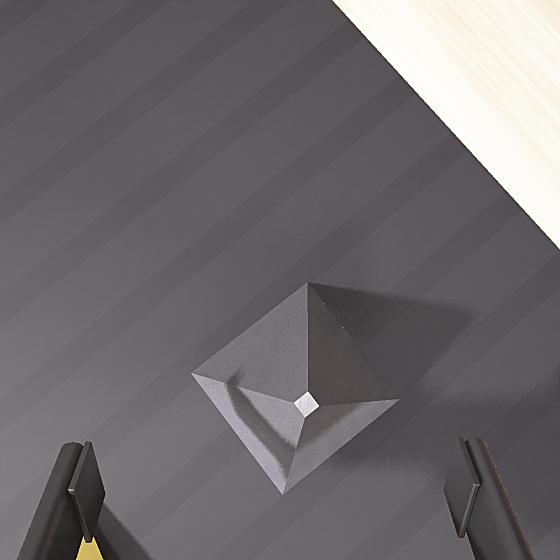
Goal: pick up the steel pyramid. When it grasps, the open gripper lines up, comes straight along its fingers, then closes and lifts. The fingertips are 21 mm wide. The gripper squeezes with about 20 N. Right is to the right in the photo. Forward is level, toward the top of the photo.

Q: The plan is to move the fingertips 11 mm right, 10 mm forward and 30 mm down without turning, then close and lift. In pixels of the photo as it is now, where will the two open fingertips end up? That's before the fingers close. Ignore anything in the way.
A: [165, 413] and [452, 410]

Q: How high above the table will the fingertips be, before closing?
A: 39 mm

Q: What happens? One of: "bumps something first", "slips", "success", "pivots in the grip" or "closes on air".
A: slips
